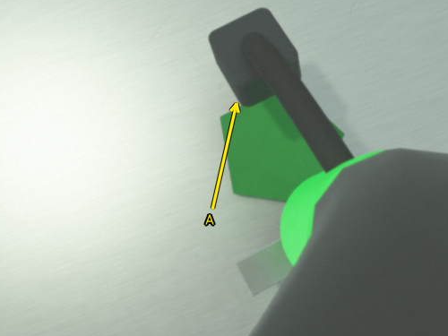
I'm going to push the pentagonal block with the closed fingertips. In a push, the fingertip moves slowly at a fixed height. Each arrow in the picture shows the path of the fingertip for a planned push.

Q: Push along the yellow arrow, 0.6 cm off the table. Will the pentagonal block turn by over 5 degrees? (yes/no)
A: yes
